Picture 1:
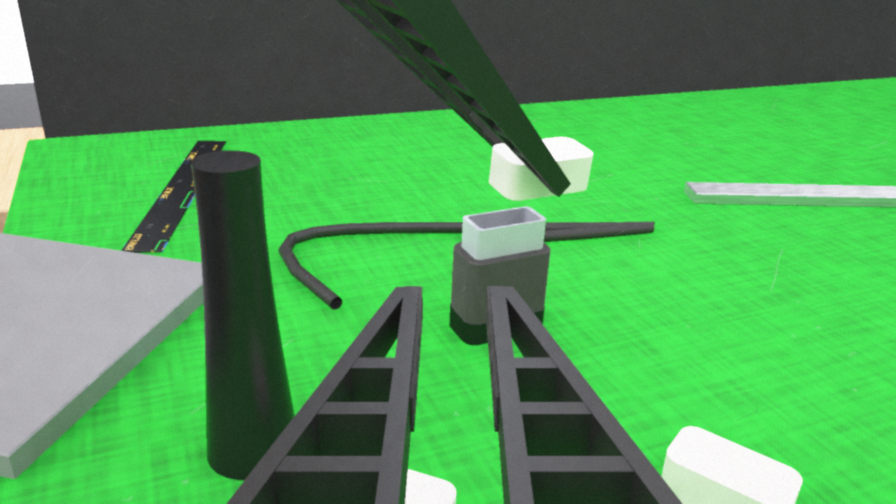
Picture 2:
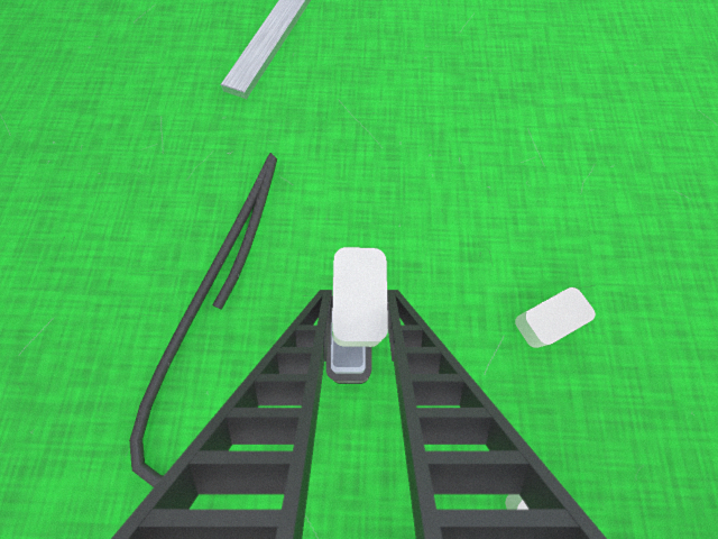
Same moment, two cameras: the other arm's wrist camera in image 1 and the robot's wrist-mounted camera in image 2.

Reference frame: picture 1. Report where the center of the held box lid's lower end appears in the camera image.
(538,185)
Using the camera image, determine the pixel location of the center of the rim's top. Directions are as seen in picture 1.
(504,218)
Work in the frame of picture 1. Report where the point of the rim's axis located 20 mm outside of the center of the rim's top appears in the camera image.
(508,168)
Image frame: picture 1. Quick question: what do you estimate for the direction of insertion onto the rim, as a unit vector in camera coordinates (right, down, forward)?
[-0.04, 0.90, 0.43]
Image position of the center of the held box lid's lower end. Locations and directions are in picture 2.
(357,302)
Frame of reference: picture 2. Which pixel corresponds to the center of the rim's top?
(348,335)
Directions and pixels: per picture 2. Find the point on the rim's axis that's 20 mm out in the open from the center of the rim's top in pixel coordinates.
(346,326)
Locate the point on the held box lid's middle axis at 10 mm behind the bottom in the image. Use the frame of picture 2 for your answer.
(359,295)
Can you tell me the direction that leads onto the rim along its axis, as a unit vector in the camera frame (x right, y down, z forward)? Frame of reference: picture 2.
[0.00, 0.33, 0.94]
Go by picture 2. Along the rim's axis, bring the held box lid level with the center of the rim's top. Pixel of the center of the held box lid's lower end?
(357,309)
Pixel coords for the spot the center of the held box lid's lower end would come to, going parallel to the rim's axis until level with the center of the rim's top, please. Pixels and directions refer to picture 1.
(534,217)
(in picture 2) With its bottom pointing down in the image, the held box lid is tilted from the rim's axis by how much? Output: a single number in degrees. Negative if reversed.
0
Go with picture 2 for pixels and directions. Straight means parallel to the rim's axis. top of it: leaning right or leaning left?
right
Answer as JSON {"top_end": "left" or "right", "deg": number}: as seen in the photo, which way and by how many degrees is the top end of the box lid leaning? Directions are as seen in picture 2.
{"top_end": "right", "deg": 5}
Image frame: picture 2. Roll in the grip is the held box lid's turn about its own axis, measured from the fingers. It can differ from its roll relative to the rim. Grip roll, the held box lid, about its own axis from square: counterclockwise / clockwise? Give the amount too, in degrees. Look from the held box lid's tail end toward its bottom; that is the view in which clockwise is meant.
0°
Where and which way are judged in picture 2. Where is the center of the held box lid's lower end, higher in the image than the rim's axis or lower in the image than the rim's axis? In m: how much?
higher, 0.0110 m
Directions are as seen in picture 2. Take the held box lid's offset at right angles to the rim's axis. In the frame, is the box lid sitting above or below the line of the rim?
Above
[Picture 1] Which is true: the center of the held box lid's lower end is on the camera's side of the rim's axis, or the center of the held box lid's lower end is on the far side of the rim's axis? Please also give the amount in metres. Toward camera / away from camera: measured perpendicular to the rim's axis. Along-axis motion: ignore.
far side, 0.0026 m
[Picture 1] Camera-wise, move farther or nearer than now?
Nearer
